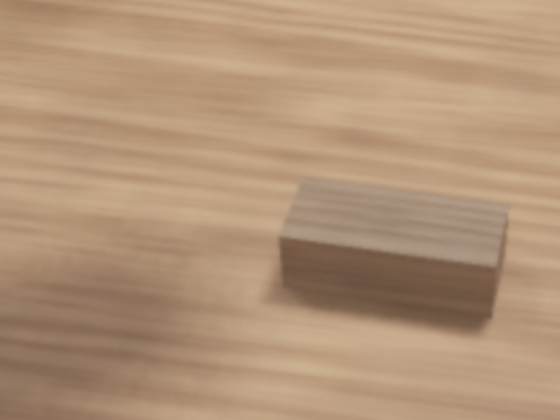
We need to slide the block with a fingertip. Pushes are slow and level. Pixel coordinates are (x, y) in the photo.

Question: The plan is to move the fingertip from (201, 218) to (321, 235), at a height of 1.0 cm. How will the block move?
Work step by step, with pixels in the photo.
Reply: In the photo, it goes mostly right.
The center of mass is at (395, 245).
The push's line passes through the center of mass.
Pushing right, through the center of mass, slides it with almost no turn.
Answer: It slides along with almost no turn.
